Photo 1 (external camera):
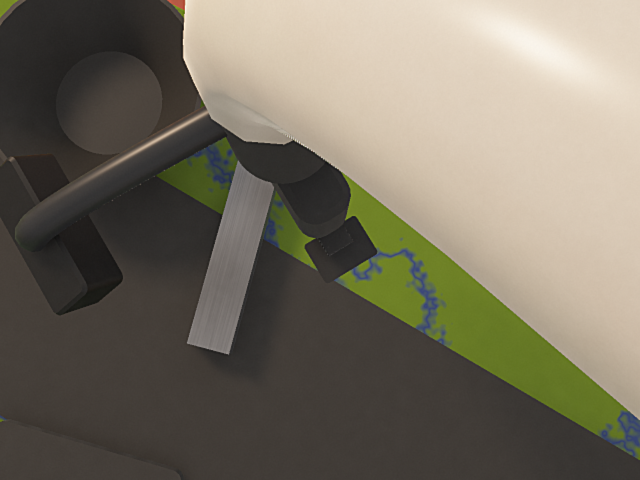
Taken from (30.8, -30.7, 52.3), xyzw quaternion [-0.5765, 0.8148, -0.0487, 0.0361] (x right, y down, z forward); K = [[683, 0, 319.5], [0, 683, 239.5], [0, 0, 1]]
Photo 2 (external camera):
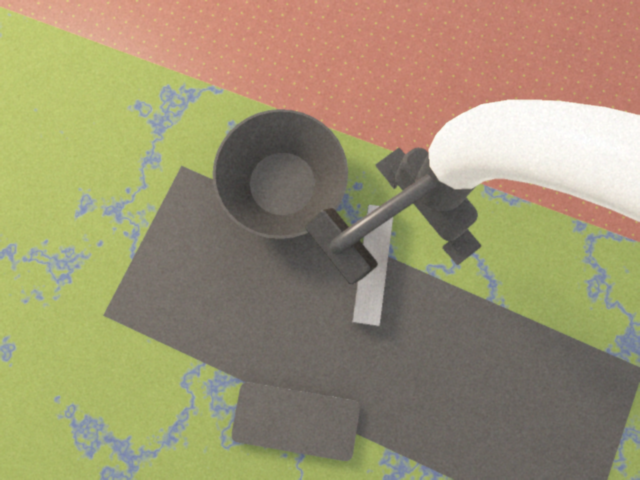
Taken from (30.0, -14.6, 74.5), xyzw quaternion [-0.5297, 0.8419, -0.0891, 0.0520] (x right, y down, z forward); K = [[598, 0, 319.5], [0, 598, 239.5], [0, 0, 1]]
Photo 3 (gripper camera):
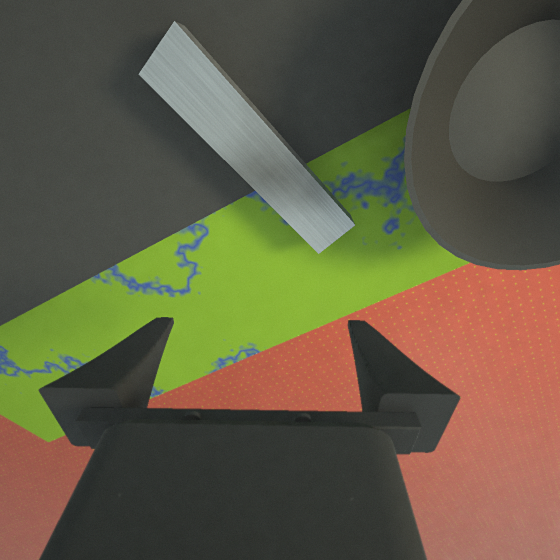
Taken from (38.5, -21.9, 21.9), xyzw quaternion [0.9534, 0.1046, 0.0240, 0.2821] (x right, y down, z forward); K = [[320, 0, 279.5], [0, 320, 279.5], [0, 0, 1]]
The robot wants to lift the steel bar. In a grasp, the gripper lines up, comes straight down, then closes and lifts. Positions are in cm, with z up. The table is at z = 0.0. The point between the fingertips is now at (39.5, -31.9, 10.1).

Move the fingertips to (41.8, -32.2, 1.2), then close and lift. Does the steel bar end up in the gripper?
No

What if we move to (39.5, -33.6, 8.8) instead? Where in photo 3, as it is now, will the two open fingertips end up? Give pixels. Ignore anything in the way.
(179, 328) and (334, 330)

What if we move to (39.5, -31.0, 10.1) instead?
(174, 304) and (354, 307)
